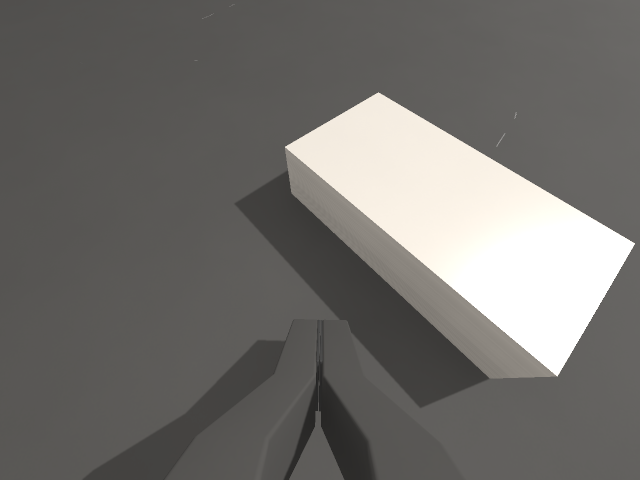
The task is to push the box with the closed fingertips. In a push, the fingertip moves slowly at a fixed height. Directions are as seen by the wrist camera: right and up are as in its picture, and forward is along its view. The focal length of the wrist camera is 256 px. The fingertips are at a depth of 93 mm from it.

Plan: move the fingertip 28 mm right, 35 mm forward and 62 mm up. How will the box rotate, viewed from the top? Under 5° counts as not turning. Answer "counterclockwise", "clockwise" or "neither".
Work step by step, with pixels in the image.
The push goes from (319, 340) to (375, 188).
In the image, it goes mostly up.
The center of mass is at (425, 212). Projected to the push's height, it's at (422, 218).
The push's line passes left of the center of mass.
Pushing up, left of the center of mass, turns it clockwise.
Answer: clockwise
